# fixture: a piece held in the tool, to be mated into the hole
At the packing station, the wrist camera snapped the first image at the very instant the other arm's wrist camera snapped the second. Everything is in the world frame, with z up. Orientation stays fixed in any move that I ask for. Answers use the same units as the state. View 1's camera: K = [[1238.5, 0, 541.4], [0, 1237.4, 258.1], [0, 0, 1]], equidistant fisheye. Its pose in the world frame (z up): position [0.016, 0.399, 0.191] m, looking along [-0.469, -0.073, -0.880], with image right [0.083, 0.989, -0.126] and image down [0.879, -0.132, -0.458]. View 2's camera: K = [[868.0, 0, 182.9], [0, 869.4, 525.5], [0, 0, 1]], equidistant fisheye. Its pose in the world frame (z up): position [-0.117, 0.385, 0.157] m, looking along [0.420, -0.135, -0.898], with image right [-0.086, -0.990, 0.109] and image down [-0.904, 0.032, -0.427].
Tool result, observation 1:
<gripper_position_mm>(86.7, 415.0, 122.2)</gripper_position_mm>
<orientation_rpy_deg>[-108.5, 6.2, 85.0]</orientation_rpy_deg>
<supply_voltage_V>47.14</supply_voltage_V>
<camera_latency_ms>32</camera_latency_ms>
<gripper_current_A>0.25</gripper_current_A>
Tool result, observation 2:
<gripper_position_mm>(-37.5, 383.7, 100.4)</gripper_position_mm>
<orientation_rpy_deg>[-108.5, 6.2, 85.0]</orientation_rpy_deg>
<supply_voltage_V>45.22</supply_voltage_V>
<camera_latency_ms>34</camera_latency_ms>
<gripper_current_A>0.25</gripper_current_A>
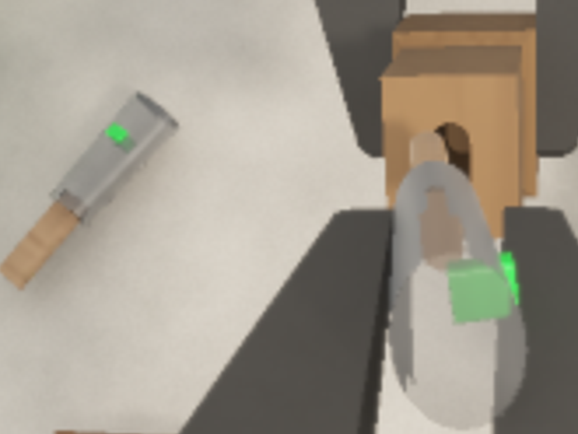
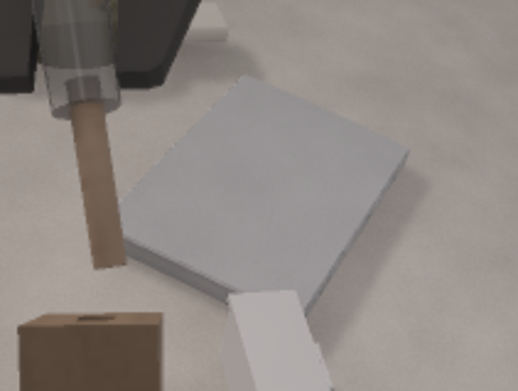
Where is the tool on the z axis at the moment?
100.4
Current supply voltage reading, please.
45.22 V
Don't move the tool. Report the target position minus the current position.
(0.0, 0.0, 0.0)
